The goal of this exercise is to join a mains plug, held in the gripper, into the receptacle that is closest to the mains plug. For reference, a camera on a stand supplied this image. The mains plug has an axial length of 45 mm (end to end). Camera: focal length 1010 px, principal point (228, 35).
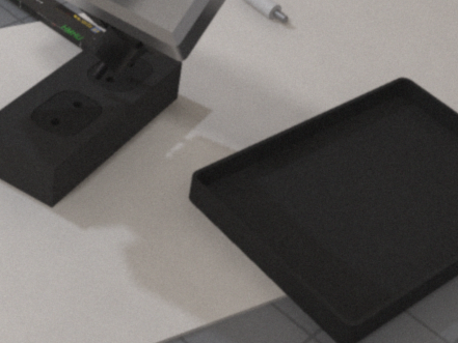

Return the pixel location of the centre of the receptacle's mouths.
(120, 71)

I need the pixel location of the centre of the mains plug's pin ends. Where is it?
(107, 68)

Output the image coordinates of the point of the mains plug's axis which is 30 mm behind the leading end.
(130, 37)

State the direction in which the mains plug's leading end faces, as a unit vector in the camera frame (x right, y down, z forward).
[-0.48, 0.57, 0.66]

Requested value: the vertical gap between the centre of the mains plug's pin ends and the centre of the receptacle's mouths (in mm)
9 mm

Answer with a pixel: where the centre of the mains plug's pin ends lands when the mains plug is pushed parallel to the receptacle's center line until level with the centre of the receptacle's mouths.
(106, 81)

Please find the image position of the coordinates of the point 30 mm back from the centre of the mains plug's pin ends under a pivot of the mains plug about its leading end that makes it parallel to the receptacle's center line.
(111, 24)

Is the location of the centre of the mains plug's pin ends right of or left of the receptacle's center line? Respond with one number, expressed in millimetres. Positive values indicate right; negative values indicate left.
-7

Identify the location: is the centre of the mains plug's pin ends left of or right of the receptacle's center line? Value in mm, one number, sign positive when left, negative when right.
7

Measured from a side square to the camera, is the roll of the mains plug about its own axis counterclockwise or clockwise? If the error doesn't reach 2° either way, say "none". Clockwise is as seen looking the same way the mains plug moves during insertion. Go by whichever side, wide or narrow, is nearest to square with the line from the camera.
Clockwise

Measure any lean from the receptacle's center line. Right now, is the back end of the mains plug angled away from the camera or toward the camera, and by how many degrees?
Toward the camera, 15 degrees

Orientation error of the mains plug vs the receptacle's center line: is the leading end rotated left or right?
Left

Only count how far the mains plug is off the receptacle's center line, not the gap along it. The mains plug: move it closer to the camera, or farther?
Farther

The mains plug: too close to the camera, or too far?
Too close
